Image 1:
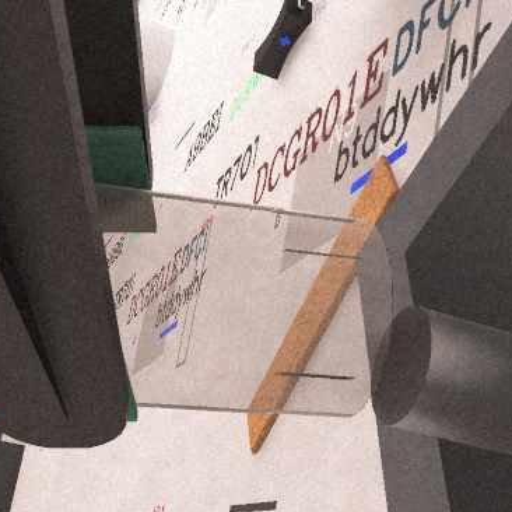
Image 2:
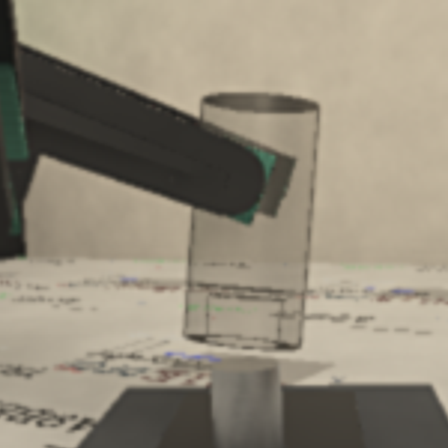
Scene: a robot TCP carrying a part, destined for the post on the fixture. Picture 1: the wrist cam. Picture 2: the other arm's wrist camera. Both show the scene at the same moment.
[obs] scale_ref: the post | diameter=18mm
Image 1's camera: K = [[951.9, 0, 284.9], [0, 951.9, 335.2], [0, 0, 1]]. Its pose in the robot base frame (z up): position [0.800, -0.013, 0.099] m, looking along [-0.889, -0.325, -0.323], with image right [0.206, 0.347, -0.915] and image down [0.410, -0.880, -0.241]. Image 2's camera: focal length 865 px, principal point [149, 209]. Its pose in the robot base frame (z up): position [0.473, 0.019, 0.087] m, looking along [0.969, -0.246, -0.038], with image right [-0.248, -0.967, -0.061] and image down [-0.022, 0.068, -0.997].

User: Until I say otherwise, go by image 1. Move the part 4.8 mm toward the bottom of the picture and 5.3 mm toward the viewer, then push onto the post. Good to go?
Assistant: No. Tilt the part's back end 9.4° toward the top of the picture, pivoting on its leading end. Then make that move, and push it straight on.
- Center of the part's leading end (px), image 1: [352, 318]
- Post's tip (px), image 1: [399, 364]
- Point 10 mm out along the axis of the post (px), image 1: [338, 348]
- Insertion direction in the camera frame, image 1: [0.92, 0.24, 0.32]
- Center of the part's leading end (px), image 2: [241, 342]
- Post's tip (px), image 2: [244, 363]
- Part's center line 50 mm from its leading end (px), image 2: [257, 142]
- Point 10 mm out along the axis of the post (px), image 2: [242, 325]
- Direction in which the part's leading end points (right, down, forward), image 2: [-0.08, 1.00, -0.04]
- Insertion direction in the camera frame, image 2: [0.06, 1.00, 0.04]
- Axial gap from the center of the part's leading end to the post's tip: 7.0 mm
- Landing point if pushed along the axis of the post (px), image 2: [243, 370]
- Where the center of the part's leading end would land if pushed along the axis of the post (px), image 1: [393, 330]
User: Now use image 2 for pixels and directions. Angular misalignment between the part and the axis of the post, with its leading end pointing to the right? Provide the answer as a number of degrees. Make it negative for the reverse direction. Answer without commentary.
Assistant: -7.7
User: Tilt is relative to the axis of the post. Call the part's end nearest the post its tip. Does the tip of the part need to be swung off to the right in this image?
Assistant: Yes.
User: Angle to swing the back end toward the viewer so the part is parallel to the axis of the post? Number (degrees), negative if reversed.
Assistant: 5.4
